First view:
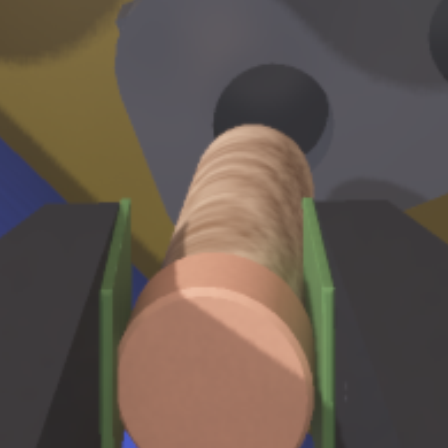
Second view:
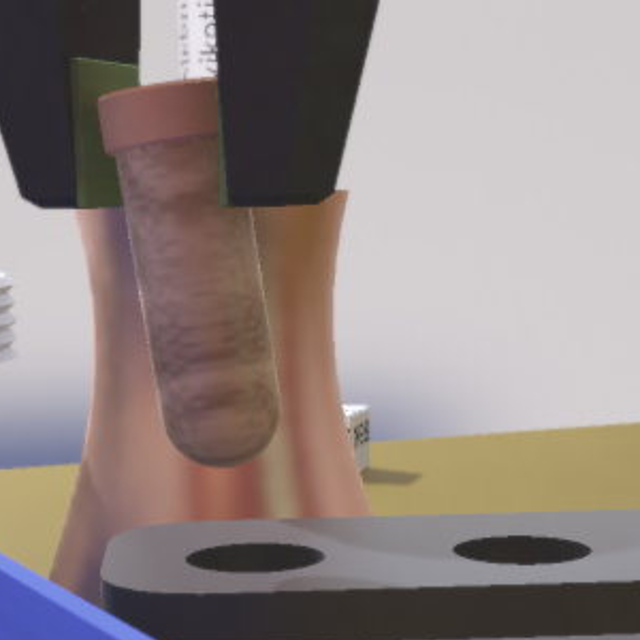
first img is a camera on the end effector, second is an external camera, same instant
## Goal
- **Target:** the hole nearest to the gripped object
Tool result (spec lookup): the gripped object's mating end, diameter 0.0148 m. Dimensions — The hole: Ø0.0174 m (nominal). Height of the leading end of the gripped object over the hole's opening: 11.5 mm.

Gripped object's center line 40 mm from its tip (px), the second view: (174, 129)
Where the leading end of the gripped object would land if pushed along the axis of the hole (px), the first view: (255, 131)
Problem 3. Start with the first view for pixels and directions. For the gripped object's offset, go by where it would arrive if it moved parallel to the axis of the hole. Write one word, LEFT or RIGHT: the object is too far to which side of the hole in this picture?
LEFT
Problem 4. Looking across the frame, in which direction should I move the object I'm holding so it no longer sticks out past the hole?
To the right.
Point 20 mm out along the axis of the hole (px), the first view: (284, 184)
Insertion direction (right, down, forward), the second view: [0.01, 0.96, 0.26]
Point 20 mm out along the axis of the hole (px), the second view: (251, 396)
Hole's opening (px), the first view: (273, 124)
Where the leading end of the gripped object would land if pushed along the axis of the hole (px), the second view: (232, 557)
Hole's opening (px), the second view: (255, 557)
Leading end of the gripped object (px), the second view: (230, 466)
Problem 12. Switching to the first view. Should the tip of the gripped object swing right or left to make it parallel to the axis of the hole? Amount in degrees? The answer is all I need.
Left, 7.9°
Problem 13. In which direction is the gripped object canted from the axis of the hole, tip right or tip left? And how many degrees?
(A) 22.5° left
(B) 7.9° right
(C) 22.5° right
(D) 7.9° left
B
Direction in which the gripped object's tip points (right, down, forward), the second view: [0.15, 0.96, 0.24]
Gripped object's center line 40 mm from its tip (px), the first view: (218, 356)
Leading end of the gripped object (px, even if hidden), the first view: (259, 163)
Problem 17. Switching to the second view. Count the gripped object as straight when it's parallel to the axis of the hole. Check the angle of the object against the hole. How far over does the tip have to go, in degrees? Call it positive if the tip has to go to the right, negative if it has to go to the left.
-7.7°
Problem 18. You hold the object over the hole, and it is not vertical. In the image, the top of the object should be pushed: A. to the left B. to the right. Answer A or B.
B
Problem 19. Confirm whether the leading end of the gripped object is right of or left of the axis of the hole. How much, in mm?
Left, 2.8 mm
